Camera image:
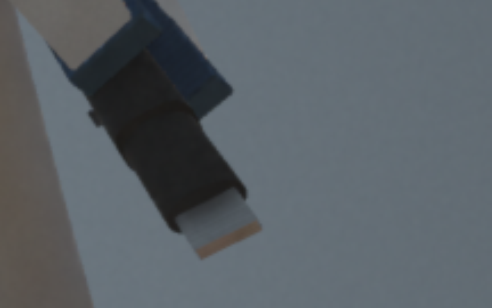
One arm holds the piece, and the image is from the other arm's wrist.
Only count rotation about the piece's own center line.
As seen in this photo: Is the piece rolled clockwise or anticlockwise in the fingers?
Clockwise
